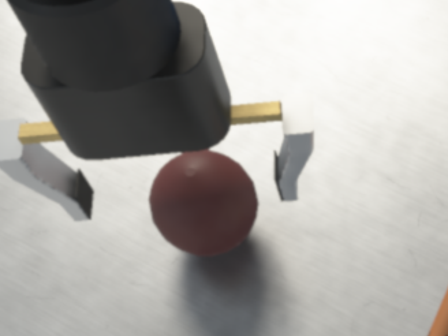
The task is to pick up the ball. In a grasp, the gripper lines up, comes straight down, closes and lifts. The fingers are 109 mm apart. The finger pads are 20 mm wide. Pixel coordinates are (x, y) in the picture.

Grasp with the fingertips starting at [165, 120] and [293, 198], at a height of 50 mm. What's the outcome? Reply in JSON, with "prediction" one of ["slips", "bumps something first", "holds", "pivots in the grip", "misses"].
{"prediction": "slips"}
